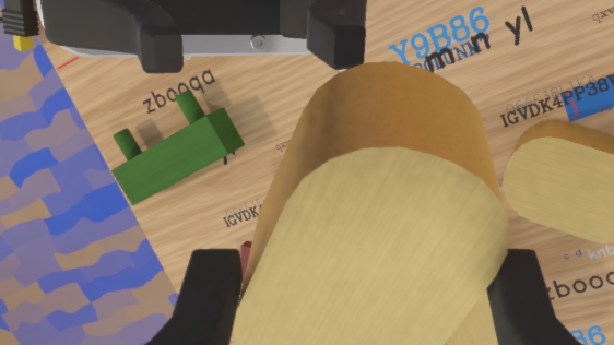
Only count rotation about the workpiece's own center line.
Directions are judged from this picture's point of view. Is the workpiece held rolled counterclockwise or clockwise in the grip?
clockwise
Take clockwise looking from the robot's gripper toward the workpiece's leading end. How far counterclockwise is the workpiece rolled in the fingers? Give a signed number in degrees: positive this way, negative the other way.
-24
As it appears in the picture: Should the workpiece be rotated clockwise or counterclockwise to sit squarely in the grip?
counterclockwise
